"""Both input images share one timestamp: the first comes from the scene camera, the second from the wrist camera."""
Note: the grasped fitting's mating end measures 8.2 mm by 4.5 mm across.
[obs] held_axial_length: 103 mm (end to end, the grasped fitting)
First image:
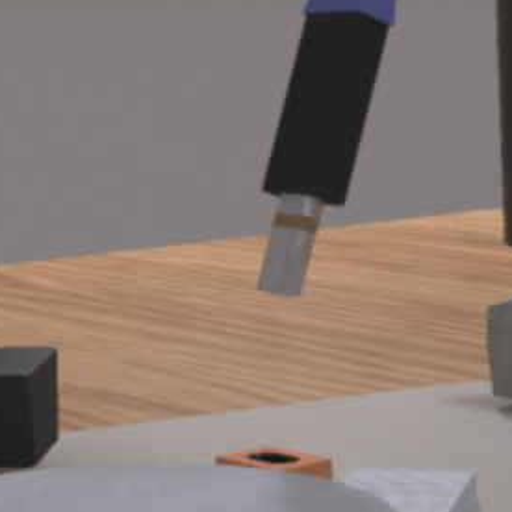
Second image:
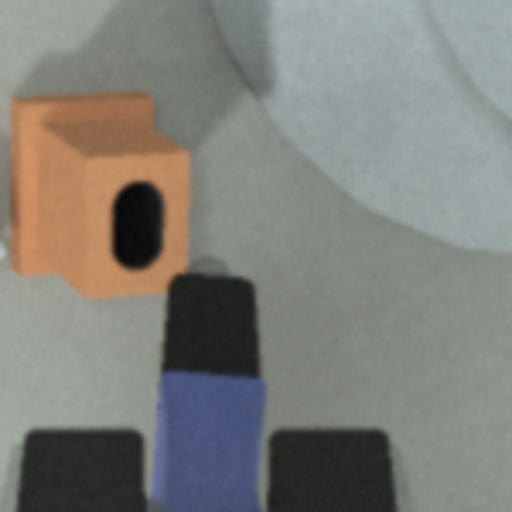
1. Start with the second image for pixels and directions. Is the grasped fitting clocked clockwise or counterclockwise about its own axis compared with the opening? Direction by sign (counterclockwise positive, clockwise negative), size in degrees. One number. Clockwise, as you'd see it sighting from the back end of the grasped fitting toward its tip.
-3
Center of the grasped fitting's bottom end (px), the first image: (278, 293)
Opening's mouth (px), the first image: (273, 457)
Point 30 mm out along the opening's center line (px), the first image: (265, 263)
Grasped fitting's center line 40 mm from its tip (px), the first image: (341, 44)
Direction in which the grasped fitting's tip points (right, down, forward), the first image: [-0.26, 0.96, -0.12]
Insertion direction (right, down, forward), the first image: [0.05, 1.00, 0.08]
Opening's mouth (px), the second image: (137, 226)
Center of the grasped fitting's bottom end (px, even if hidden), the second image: (206, 298)
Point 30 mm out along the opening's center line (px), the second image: (250, 310)
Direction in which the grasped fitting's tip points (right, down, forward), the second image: [0.01, -0.36, 0.93]
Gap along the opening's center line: 25.2 mm
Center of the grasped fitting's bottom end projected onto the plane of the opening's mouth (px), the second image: (115, 228)
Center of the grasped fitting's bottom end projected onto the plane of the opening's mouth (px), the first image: (284, 455)

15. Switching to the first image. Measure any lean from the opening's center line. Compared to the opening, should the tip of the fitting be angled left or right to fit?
Right.

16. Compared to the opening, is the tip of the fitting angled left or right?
Left.
